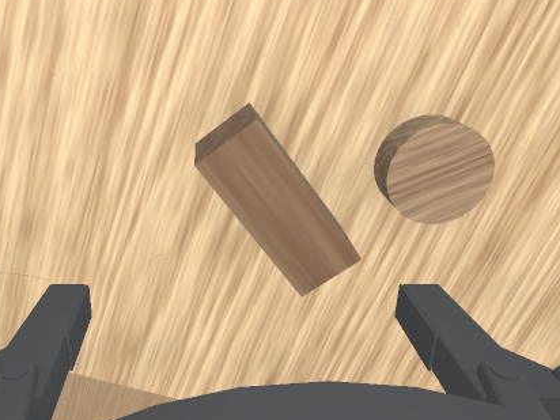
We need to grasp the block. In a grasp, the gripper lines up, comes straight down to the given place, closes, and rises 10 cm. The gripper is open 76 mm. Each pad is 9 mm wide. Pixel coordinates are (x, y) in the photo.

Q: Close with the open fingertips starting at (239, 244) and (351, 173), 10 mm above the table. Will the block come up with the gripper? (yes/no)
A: yes
